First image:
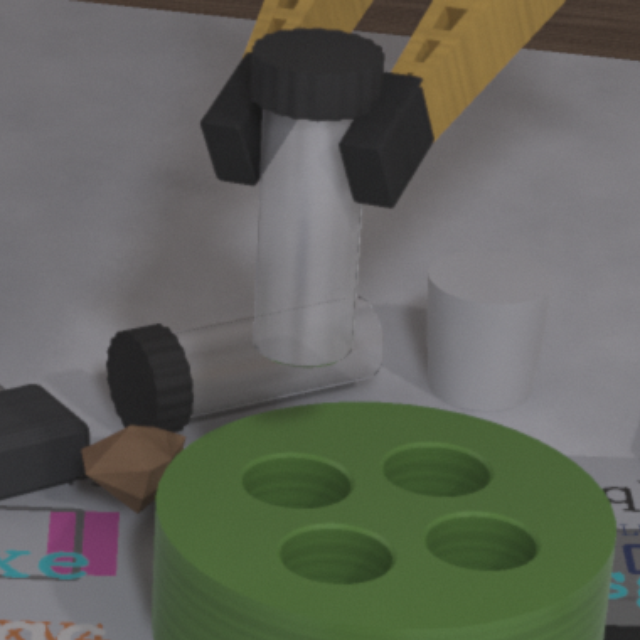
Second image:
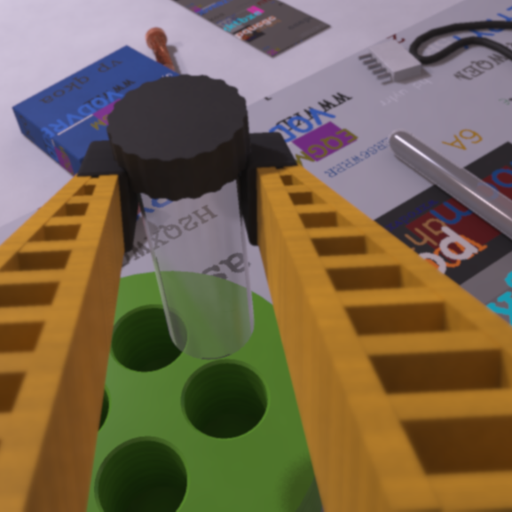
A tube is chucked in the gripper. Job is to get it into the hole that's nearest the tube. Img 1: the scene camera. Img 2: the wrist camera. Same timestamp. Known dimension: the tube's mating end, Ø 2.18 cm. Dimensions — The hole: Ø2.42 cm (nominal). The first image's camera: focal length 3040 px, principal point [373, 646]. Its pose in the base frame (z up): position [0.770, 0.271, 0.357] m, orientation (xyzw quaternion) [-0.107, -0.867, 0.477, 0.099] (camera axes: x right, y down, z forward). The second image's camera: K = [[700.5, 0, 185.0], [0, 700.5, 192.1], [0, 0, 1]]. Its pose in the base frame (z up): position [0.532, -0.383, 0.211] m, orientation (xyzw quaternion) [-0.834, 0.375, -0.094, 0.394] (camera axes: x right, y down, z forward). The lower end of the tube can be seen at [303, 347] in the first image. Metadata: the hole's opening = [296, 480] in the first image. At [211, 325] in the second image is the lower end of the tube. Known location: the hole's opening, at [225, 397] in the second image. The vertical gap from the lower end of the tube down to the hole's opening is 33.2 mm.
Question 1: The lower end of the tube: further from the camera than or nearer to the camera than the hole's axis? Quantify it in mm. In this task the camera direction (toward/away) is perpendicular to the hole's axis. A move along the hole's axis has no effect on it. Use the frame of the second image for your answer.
further, 1.0 mm
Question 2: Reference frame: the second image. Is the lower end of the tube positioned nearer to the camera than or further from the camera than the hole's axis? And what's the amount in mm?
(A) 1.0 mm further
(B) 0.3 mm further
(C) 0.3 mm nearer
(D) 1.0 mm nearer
A
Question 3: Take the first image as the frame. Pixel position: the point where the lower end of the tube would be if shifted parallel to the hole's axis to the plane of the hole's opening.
[294, 482]
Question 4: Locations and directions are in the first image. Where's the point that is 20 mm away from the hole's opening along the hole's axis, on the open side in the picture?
[301, 400]
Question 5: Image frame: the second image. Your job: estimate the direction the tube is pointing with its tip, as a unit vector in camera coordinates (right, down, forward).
[0.13, 0.73, 0.67]
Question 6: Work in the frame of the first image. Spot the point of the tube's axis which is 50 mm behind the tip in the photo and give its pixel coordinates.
[314, 130]
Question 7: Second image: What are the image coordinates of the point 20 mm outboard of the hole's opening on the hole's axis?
[217, 358]
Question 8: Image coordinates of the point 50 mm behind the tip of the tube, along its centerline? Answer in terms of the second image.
[187, 181]
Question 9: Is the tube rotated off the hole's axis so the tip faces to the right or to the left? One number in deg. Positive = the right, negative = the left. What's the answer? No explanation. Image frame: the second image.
-1
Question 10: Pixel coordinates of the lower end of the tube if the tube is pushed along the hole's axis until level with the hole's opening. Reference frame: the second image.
[224, 394]
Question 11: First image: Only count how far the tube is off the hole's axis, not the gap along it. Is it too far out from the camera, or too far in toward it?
Too far in toward the camera, 0.9 mm.
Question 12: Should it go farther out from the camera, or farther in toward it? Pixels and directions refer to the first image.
Farther out from the camera, 0.9 mm.
